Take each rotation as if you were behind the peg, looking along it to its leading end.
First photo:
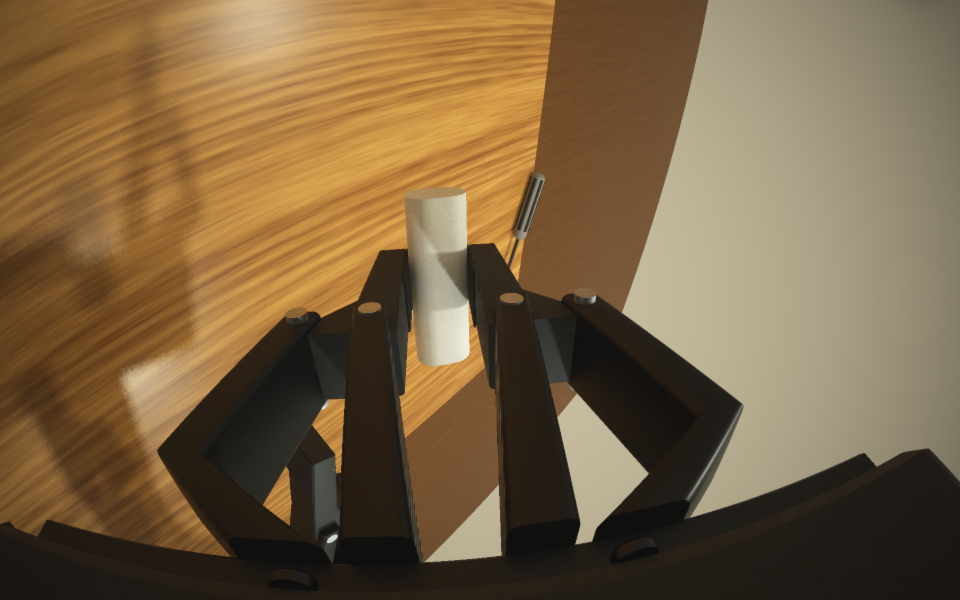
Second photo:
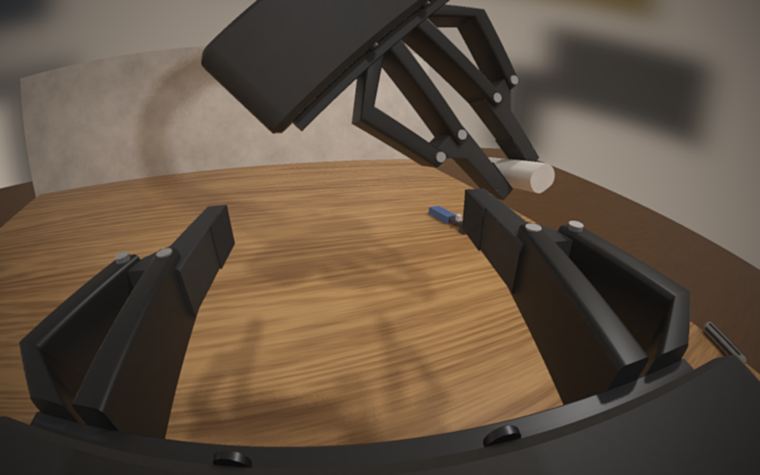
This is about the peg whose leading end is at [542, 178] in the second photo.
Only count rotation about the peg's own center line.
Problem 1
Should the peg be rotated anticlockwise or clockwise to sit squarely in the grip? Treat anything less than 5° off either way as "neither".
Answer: clockwise
